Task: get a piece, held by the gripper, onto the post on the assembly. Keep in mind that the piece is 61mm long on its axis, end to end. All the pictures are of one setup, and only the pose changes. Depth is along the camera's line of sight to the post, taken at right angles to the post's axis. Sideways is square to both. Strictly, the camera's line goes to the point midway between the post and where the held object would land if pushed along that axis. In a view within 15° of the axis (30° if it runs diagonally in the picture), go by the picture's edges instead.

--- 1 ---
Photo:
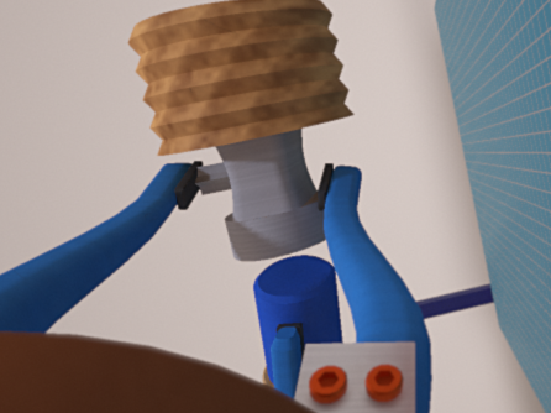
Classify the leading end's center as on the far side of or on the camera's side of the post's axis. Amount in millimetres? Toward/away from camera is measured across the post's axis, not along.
1.9 mm to the far side
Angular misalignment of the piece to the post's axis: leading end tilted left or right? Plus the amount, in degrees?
5° right
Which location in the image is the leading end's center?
(287, 242)
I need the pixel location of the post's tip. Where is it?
(294, 274)
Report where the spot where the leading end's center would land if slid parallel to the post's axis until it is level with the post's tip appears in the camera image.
(290, 271)
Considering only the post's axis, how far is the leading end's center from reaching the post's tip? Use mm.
9.1 mm

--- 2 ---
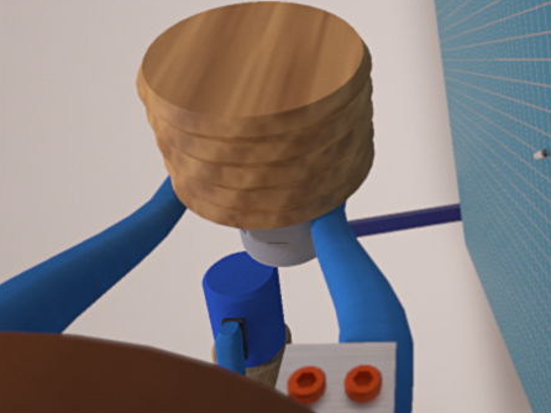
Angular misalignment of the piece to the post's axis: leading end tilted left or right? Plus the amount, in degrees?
4° right
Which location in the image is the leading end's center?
(291, 228)
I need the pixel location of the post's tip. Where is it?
(240, 272)
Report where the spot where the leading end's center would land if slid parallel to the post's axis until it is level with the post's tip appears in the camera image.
(295, 272)
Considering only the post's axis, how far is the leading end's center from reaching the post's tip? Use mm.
17.2 mm

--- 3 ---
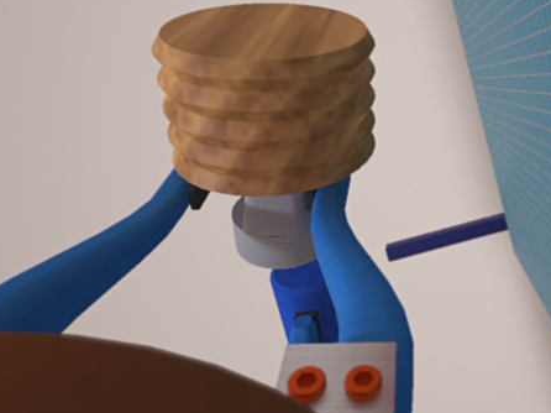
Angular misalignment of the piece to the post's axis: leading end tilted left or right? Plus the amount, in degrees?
7° left
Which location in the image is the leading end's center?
(287, 237)
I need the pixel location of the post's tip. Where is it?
(307, 265)
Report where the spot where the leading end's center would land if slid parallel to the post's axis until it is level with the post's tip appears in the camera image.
(295, 267)
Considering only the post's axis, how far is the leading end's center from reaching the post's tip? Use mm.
11.1 mm
